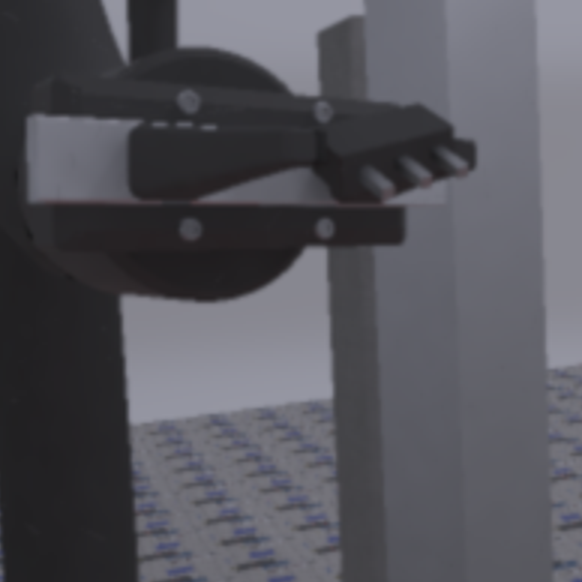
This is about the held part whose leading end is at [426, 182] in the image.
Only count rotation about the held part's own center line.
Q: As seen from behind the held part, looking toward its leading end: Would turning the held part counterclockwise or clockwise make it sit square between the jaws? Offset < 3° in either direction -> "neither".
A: Counterclockwise
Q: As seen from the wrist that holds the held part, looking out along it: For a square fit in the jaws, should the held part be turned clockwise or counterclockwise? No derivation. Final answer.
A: Counterclockwise
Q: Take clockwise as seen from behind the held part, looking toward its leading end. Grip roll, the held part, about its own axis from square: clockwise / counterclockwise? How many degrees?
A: 17° clockwise
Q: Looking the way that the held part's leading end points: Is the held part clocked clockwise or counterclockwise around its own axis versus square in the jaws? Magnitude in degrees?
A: 17° clockwise
